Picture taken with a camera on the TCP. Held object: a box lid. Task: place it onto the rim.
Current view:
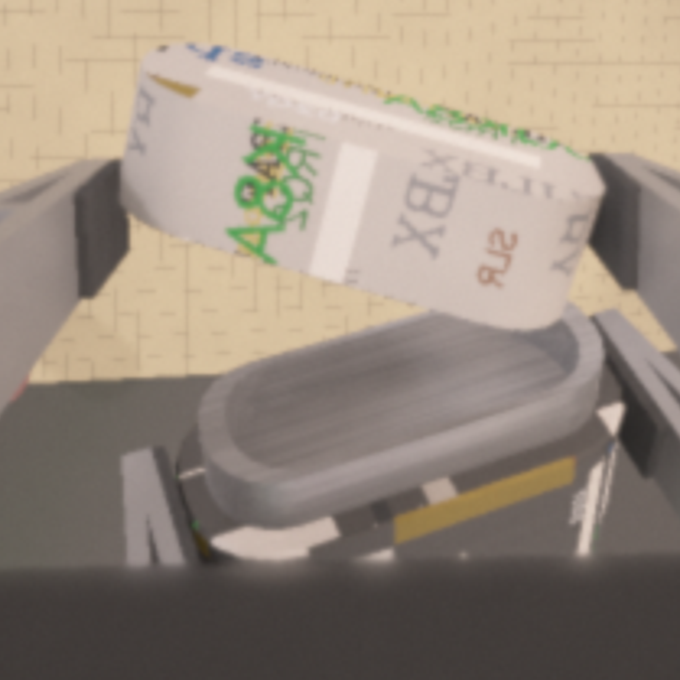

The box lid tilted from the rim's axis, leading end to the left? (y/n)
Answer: yes
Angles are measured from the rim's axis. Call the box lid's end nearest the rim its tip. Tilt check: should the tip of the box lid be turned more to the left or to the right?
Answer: right
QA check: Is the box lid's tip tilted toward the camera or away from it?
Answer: The tip is tilted 16° toward the camera.
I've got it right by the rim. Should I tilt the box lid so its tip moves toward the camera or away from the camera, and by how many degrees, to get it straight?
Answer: Tip away from the camera, 16°
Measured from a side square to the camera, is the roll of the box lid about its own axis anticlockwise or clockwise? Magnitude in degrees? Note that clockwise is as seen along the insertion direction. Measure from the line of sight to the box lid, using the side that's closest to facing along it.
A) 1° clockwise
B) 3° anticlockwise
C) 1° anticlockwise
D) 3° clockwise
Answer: D
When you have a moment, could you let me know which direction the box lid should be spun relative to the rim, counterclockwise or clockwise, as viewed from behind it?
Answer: Counterclockwise
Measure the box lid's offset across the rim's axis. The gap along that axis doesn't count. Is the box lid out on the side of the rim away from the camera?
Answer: Yes
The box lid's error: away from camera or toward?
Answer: Away from the camera.
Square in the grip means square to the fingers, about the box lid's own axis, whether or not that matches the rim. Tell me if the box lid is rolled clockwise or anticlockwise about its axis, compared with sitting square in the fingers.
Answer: clockwise
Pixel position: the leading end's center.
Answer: (342, 242)
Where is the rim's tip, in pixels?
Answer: (407, 376)
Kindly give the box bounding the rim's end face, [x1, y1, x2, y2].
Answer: [199, 288, 601, 481]
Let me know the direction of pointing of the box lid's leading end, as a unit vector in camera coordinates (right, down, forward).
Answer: [-0.25, 0.91, 0.33]
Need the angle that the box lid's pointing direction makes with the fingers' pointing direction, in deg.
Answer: 79°
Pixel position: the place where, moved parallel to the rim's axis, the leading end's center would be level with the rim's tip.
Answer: (344, 342)
